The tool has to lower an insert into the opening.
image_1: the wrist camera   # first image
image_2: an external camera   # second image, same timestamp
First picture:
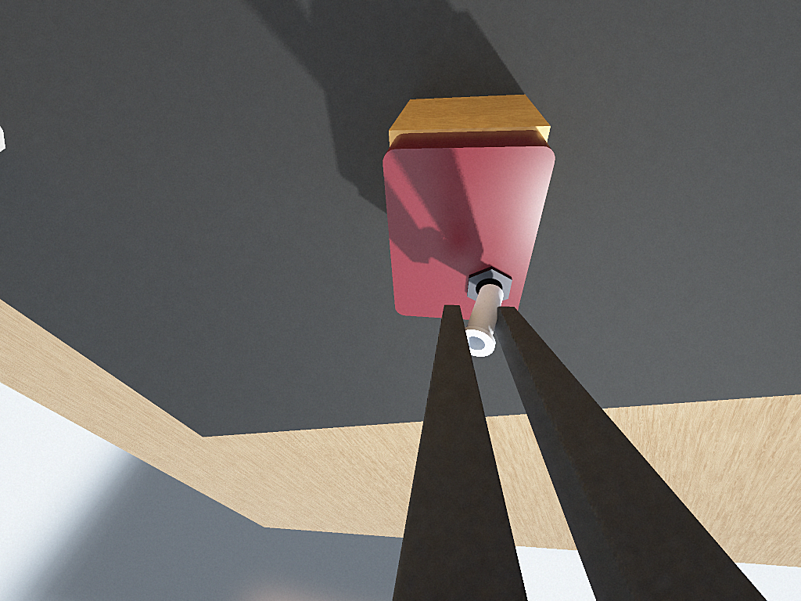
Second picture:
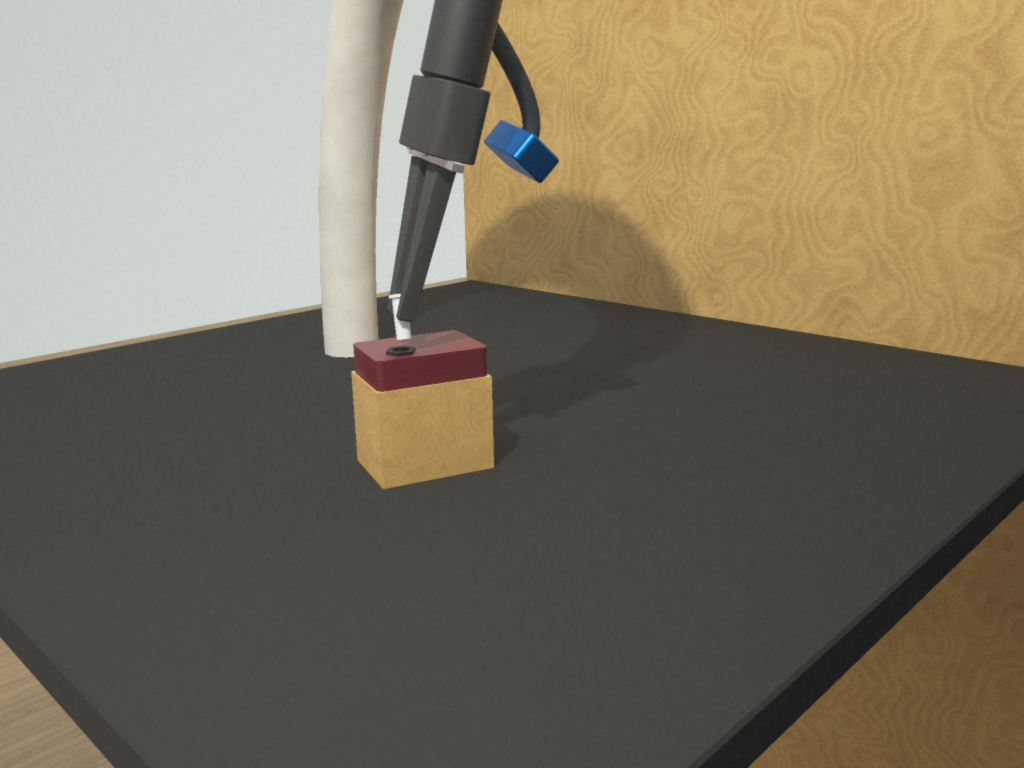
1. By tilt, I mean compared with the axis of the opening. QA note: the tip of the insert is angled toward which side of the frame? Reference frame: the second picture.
Right

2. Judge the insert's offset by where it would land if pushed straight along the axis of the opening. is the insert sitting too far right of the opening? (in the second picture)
yes

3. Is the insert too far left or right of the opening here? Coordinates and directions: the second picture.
right

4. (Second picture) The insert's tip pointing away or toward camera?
toward
